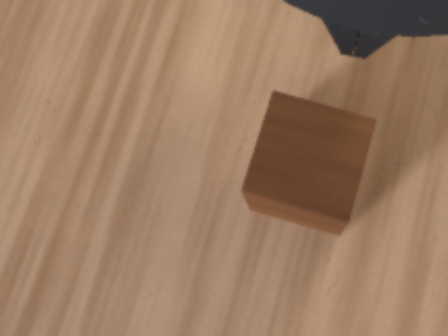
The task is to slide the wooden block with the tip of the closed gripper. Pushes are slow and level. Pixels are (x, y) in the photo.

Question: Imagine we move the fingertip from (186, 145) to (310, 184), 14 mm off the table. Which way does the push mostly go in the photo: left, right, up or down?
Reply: right

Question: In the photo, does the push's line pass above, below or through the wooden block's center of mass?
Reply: Below it

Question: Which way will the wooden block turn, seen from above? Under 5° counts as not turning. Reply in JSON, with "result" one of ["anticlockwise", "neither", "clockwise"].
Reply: {"result": "anticlockwise"}
